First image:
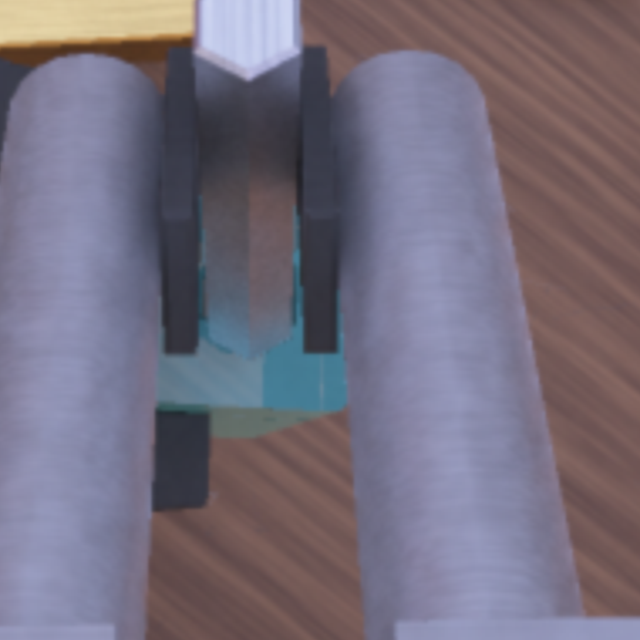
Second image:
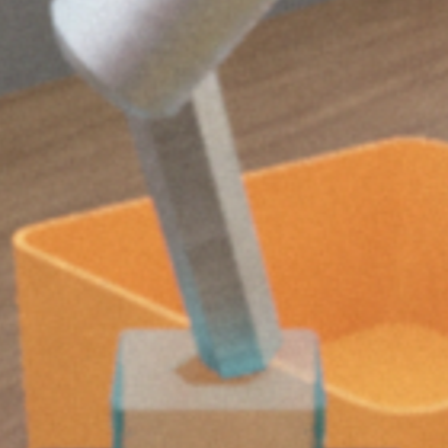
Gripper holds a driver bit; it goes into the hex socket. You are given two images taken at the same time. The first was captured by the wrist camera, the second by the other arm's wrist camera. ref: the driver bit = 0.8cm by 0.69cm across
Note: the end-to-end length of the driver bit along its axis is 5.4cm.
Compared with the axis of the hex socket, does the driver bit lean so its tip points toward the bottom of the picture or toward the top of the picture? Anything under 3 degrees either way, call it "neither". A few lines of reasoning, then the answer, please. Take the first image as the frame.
Tip at [249, 317]
50 mm back along its center line: [247, 52]
If it were straight, that would be at [396, 234]
The difference has a component of 183.0 px toward the top of the picture
At about 15.06 px/mm, that's 183.0 / 15.06 = 12.2 mm
Its rear end leans asin(12.2 / 50) = 14° that way, so its tip points toward the bottom of the picture
Answer: Down
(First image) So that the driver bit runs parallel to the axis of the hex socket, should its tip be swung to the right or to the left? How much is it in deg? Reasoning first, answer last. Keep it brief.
Tip at [249, 317]
50 mm back along its center line: [247, 52]
If it were straight, that would be at [396, 234]
The difference has a component of 139.8 px to the left
At about 14.93 px/mm, that's 139.8 / 14.93 = 9.4 mm
Its rear end leans asin(9.4 / 50) = 11° that way, so its tip points to the right
Answer: Left, 11 degrees
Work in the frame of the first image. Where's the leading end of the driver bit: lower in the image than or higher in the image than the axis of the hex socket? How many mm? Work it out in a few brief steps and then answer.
Tip at [249, 317], hex socket at [249, 292]
Gap along the axis ≈ 1.1 mm
Pushed straight in, it lands at [246, 319]
Its miss has a component of 26.9 px toward the bottom of the picture
Scale that way ≈ 11.74 px/mm
Offset = 26.9 / 11.74 = 2.3 mm
Answer: Lower, 2.3 mm
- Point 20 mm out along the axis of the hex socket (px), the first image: [298, 261]
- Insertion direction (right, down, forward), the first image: [-0.20, 0.24, 0.95]
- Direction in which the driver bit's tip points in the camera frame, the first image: [-0.01, 0.47, 0.88]
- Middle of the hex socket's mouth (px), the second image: [218, 367]
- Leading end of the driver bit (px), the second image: [243, 356]
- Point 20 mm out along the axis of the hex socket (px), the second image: [218, 154]
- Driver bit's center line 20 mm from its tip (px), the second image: [189, 165]
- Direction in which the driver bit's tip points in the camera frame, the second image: [0.24, 0.71, 0.67]
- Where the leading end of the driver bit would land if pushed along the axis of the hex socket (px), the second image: [243, 367]
